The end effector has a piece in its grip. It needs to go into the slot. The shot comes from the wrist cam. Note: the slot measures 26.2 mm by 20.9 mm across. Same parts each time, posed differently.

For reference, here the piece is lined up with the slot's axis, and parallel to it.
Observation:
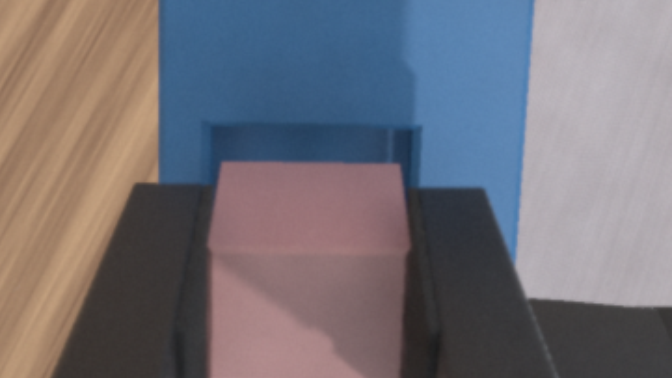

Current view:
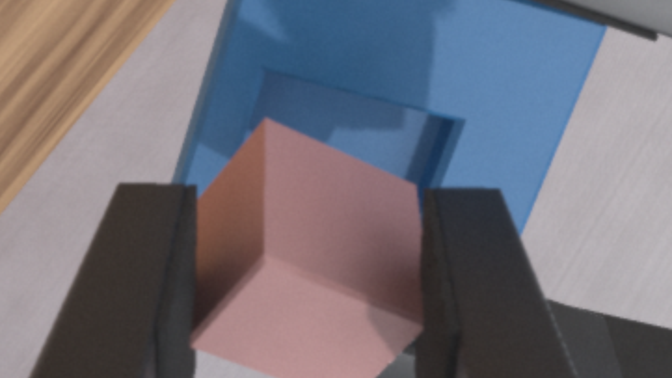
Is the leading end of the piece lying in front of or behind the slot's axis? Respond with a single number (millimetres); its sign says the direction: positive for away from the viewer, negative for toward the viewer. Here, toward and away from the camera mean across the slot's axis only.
-2.6

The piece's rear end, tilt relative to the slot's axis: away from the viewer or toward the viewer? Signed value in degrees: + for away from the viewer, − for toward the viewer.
13

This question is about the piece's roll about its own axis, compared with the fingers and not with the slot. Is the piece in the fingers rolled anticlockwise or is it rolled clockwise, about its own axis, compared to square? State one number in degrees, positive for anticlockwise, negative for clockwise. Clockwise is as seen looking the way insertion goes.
-32
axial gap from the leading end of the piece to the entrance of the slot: 9.4 mm

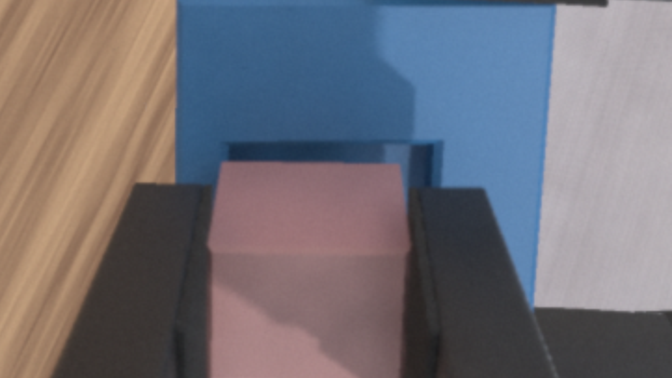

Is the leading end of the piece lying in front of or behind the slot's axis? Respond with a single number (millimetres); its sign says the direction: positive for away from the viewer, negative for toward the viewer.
-1.3

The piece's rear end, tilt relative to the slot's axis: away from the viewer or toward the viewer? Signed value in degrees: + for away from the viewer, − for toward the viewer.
-1

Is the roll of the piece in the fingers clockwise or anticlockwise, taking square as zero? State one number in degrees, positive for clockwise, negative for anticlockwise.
0
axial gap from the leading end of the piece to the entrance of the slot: 1.2 mm

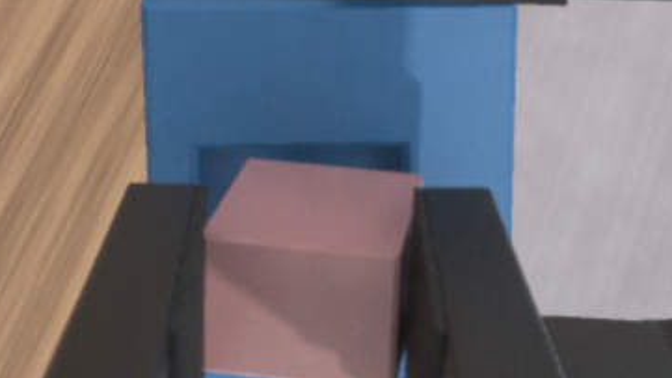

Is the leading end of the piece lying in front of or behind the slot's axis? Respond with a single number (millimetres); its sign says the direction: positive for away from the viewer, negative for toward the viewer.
-1.7

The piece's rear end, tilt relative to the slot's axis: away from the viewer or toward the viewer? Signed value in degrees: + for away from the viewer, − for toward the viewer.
-1

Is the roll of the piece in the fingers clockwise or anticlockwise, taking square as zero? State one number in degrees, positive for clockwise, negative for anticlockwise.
0
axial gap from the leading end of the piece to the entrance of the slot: 3.7 mm

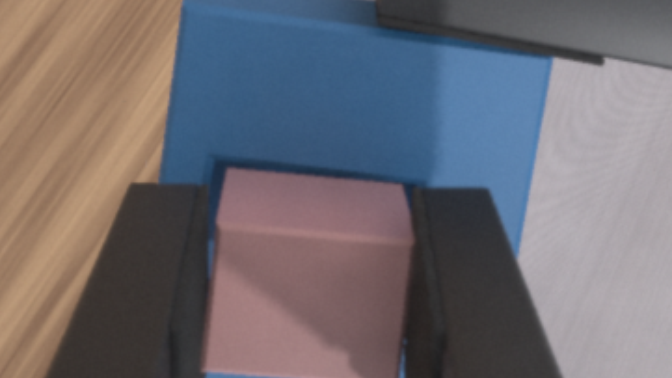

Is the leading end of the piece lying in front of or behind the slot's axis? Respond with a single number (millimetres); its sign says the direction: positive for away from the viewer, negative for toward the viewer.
-2.1

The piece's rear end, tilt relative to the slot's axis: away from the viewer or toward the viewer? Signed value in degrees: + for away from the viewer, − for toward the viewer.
-5

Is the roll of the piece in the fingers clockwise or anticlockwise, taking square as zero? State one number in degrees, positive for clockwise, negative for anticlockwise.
5
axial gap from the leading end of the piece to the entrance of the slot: 1.1 mm

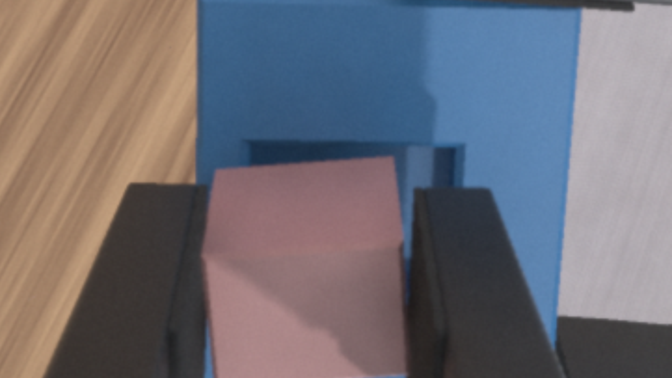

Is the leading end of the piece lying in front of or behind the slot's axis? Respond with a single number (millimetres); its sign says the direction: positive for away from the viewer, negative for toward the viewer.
-0.6

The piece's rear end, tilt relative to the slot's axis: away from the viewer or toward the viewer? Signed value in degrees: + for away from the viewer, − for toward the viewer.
0

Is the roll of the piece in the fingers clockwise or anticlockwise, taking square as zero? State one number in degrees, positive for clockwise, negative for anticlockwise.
-6
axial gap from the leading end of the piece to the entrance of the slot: 0.2 mm

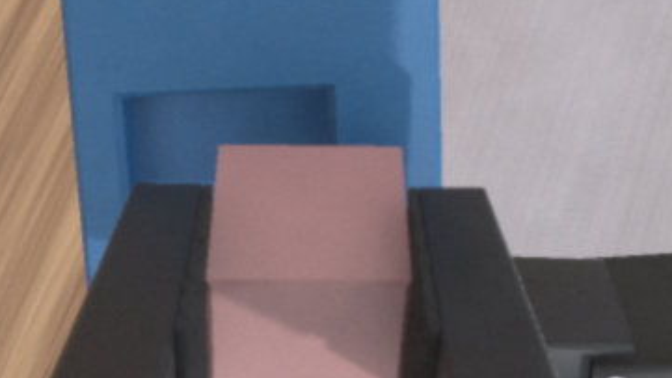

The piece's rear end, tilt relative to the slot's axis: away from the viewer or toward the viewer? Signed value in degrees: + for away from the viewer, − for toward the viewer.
18

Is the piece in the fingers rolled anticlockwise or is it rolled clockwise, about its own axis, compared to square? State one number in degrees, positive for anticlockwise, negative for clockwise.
0
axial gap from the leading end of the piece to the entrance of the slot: 5.5 mm

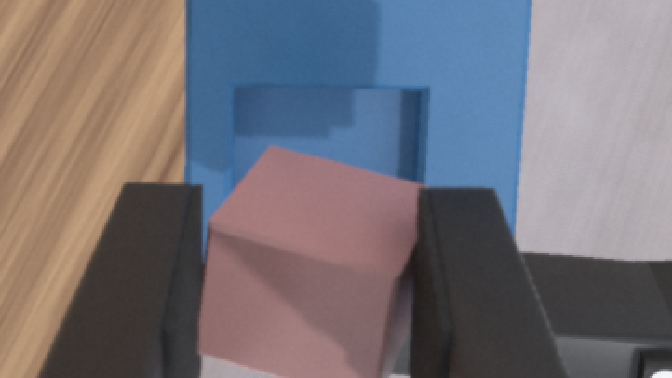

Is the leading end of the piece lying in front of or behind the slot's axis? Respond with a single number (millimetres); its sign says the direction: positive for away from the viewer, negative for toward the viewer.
0.2

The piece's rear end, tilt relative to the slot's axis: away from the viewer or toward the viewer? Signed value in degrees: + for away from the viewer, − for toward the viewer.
-1

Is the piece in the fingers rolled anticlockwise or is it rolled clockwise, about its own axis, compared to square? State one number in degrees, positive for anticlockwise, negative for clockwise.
-7
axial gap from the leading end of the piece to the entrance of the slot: 18.0 mm
